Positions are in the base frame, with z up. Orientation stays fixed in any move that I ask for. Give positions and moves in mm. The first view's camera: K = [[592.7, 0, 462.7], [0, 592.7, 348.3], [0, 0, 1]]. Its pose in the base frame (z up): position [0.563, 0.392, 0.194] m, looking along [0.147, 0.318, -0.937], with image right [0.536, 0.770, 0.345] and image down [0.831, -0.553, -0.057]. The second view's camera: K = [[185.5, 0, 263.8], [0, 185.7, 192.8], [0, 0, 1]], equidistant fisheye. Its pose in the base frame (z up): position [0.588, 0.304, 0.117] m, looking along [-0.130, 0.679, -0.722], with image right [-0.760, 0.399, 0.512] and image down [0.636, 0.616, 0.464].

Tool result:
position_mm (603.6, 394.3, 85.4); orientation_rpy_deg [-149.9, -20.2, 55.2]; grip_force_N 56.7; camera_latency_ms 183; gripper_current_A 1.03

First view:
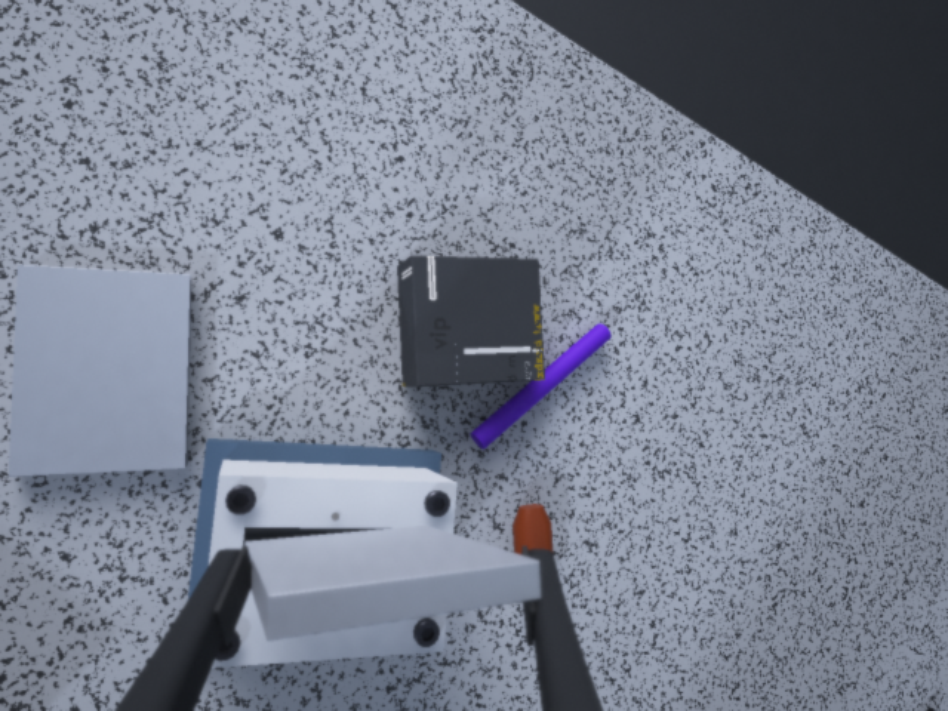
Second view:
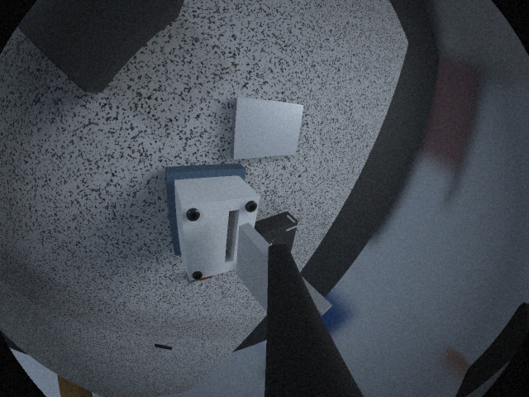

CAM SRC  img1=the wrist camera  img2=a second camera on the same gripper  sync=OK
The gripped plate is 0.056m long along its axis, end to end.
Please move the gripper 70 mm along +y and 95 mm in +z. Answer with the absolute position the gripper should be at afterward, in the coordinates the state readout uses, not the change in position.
(603.6, 464.3, 180.4)
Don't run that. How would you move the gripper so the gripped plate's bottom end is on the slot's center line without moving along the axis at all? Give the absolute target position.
(604.7, 393.3, 85.4)
